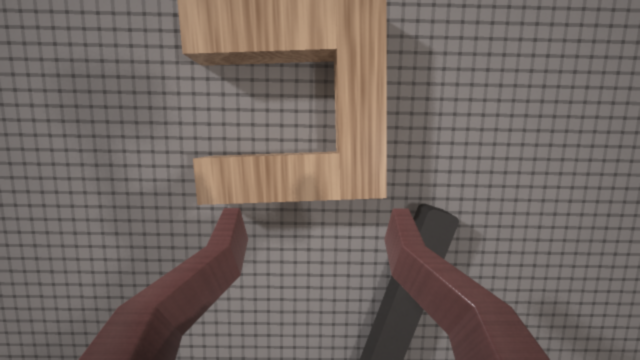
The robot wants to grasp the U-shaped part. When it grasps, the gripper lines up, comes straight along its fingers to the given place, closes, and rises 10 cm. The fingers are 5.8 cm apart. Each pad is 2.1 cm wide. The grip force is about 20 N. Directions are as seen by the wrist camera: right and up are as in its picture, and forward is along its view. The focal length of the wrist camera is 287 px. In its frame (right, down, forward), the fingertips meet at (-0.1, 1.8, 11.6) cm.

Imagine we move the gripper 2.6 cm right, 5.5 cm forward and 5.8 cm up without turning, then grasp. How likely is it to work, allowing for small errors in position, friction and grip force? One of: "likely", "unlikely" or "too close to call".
likely
